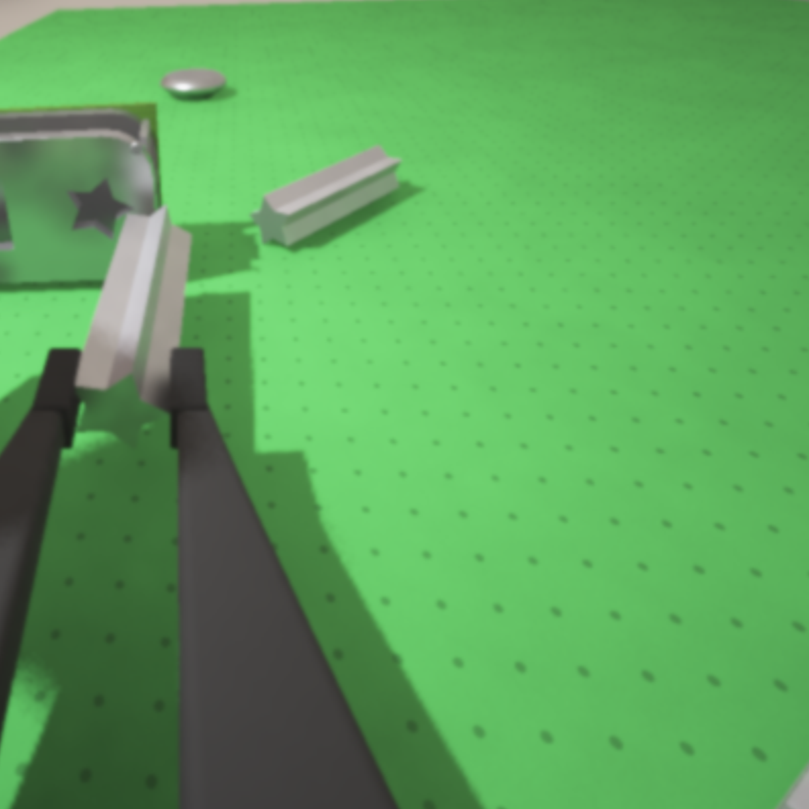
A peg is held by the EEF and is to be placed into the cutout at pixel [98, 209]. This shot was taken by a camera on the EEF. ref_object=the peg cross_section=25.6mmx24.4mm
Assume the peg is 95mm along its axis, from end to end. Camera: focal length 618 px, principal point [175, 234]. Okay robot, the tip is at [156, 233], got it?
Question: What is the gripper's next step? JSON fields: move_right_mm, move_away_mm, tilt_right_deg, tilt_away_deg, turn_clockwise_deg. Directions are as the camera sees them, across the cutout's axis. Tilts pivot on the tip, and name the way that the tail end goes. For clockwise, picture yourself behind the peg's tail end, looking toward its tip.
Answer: {"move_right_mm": -23.7, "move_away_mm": 0.1, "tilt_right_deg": 4, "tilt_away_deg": -2, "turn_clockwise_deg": -2}
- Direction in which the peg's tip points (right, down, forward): [0.08, -0.47, 0.88]
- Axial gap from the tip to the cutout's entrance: 1.24 cm
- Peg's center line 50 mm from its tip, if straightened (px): [152, 305]
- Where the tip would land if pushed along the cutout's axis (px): [157, 219]
